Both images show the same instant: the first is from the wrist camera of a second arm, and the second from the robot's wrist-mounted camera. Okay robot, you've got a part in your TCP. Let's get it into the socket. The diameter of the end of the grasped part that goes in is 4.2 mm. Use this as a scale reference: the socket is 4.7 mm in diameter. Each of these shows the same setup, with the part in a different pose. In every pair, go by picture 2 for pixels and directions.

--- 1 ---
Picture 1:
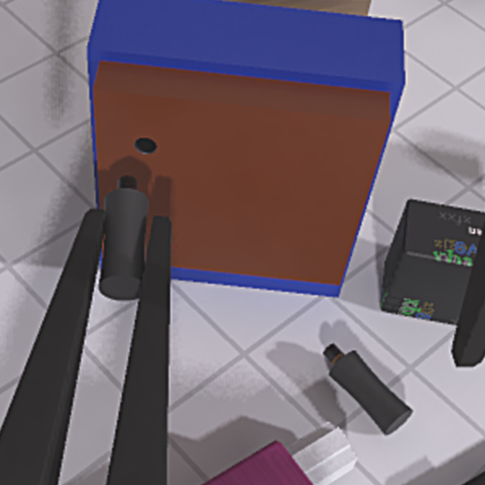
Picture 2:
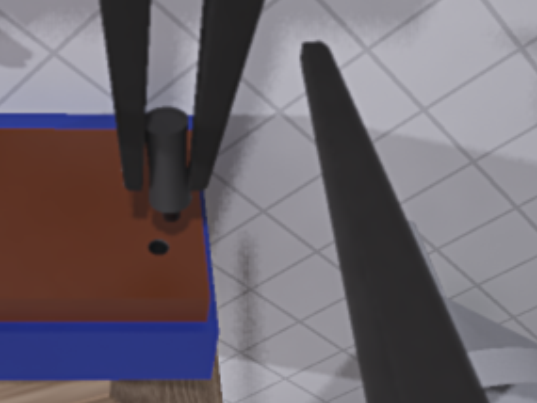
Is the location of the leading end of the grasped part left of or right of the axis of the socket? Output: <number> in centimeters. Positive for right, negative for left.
0.24

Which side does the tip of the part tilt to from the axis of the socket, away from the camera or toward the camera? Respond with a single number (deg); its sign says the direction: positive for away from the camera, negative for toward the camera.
-2.9

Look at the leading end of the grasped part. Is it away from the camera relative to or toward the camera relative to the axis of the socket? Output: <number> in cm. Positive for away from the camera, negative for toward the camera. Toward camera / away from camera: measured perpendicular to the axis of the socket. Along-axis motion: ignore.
-0.04
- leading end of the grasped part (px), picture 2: (171, 216)

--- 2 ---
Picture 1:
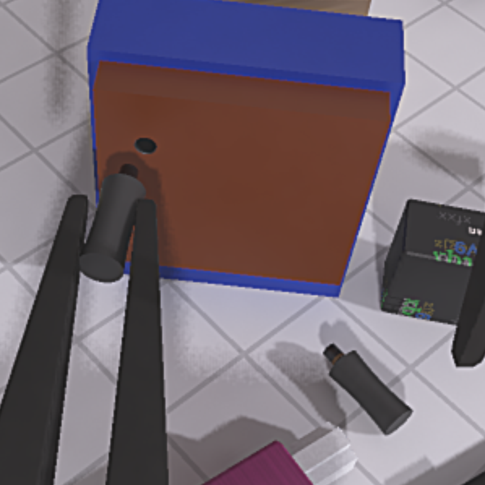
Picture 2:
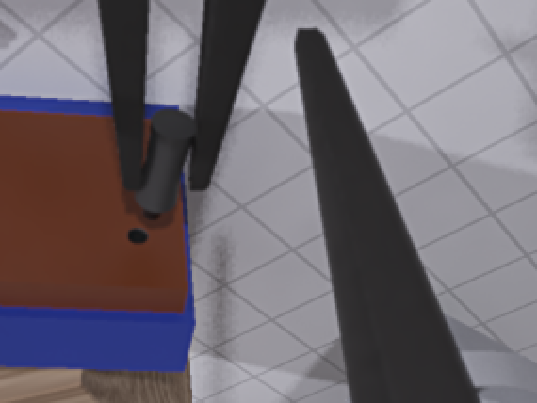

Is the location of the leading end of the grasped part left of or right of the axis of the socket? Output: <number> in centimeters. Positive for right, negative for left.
0.25

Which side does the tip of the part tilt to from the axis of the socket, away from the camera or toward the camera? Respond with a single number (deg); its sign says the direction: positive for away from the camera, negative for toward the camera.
-0.7

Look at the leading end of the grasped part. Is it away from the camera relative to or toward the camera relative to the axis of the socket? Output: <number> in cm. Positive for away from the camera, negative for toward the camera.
0.03
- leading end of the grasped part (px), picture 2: (151, 213)

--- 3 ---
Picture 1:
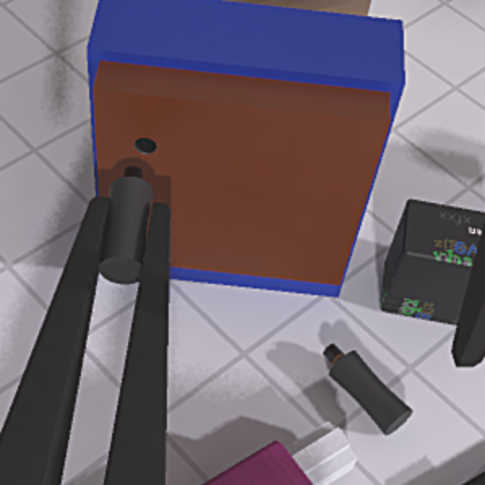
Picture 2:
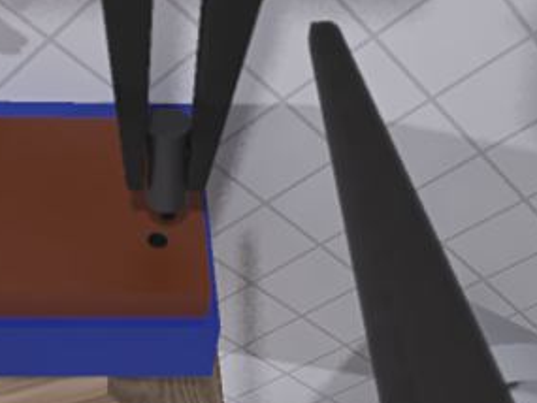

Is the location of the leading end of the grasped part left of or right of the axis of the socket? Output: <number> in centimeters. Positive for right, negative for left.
0.16

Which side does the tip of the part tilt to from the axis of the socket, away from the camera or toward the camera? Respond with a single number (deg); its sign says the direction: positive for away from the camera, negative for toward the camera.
-0.5

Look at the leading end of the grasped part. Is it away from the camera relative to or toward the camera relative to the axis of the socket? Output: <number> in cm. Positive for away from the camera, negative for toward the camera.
0.30
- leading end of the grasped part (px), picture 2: (167, 214)

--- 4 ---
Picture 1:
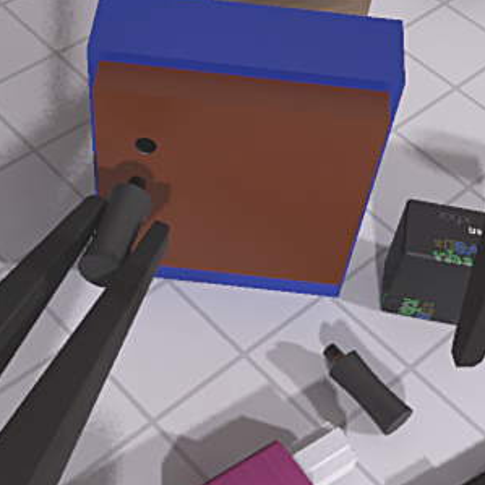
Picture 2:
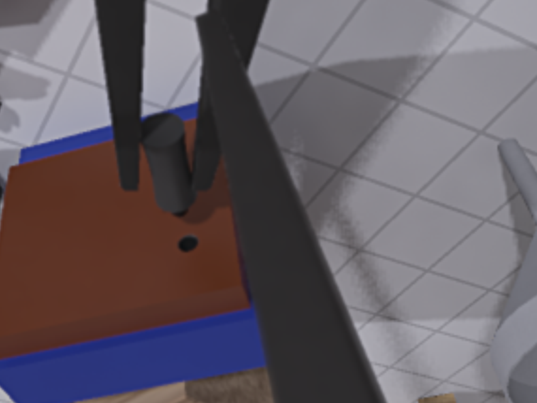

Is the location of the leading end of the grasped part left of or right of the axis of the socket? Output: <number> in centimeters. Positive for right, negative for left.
0.13

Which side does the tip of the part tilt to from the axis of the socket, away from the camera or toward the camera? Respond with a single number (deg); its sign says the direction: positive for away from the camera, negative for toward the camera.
6.7

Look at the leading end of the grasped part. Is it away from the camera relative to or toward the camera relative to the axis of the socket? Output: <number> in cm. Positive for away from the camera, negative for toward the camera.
0.27
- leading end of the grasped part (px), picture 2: (179, 210)

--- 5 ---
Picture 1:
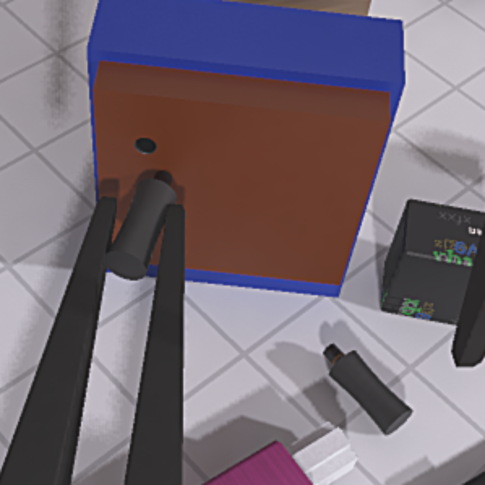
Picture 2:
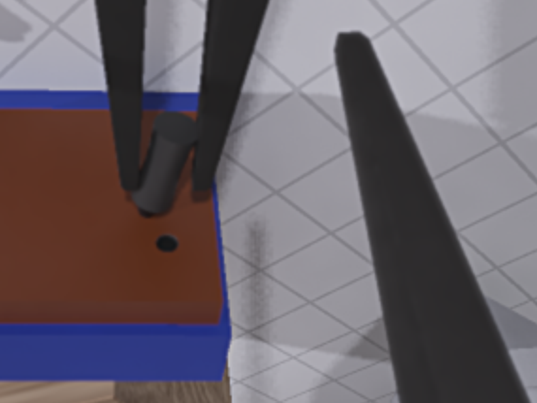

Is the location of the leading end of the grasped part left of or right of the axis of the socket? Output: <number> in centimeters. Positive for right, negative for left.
-0.52

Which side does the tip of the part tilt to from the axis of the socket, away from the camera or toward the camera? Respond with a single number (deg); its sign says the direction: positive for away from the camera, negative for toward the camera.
-0.9

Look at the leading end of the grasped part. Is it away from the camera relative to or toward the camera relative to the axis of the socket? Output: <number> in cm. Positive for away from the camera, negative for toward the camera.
0.83
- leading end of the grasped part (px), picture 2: (146, 211)

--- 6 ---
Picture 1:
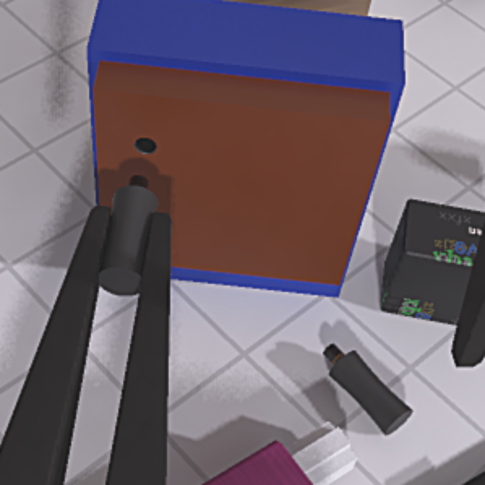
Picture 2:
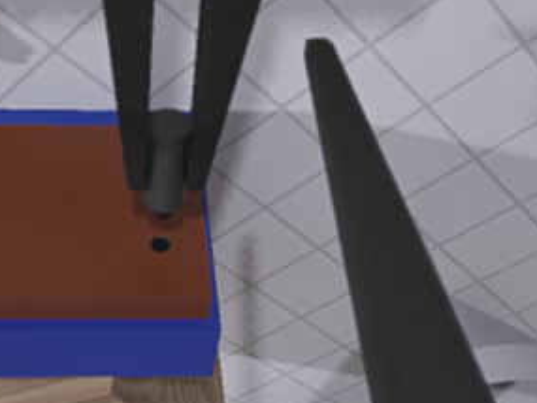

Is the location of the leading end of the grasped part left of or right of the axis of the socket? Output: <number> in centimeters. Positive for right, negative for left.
0.00

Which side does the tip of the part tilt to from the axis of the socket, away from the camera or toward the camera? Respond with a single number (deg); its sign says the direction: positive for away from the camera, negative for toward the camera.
0.0

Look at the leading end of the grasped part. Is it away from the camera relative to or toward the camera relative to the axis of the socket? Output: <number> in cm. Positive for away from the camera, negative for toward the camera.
0.00
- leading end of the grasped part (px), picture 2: (162, 214)
